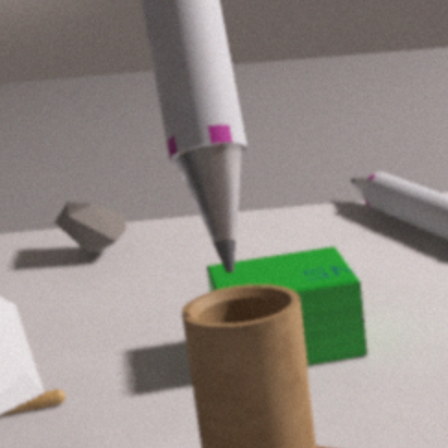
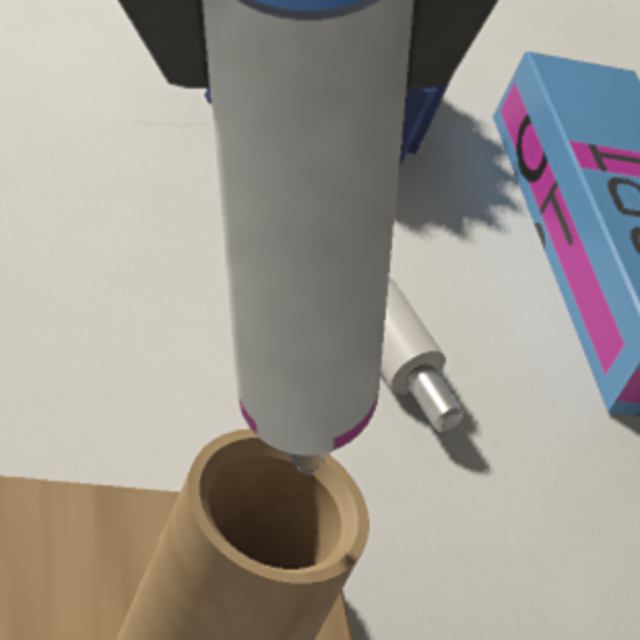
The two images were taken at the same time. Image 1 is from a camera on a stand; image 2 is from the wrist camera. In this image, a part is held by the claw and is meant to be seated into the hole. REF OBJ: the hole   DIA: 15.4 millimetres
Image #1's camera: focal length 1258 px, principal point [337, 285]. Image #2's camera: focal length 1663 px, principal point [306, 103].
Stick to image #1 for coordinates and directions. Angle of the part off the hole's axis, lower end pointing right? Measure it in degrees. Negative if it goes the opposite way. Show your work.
Lower end at [230, 272]
30 mm back along its center line: [199, 107]
If it were straight, that would be at [207, 101]
The difference has a component of 9.3 px left
At about 5.86 px/mm, that's 9.3 / 5.86 = 1.6 mm
Its top leans asin(1.6 / 30) = 3° that way, so its lower end points right
Final answer: 3
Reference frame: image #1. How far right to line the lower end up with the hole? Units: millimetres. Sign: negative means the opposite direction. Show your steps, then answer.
Lower end at [230, 272], hole at [240, 304]
Gap along the axis ≈ 6.4 mm
Pushed straight in, it lands at [234, 306]
Its miss has a component of 6.0 px left
Scale that way ≈ 5.72 px/mm
Offset = 6.0 / 5.72 = 1.0 mm
Final answer: 1.0
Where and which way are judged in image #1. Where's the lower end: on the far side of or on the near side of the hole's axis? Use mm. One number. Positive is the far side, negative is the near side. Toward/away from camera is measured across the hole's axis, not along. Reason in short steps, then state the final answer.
Image #1: lower end at [230, 272], hole at [240, 304]
Image #2: lower end at [307, 470], hole at [279, 502]
Let g be the gap along the axis, d the offset away from image #1's camera, and s the offset to the right in image #1
s ≈ -1.1 mm
In image #1 it looks 5.9 mm out along the axis: 0.94 g + 0.33 d = 5.9
In image #2 it looks 4.4 mm out along the axis: 0.69 g - 0.64 d + 0.34 s = 4.4
Solving: g = 6.5 mm, d = -0.5 mm
Final answer: -0.5
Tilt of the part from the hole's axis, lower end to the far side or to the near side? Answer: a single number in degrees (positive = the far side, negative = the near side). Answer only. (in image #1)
-27
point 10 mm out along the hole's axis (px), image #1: [233, 250]
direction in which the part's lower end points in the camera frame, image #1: [0.19, 0.97, -0.13]
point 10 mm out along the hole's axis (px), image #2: [308, 442]
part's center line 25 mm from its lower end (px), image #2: [307, 371]
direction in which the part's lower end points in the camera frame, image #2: [0.00, 0.55, 0.83]
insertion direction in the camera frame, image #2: [-0.32, 0.77, 0.56]
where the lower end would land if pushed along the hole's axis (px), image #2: [288, 507]
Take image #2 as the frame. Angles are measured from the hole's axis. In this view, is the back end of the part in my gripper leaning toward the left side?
Yes
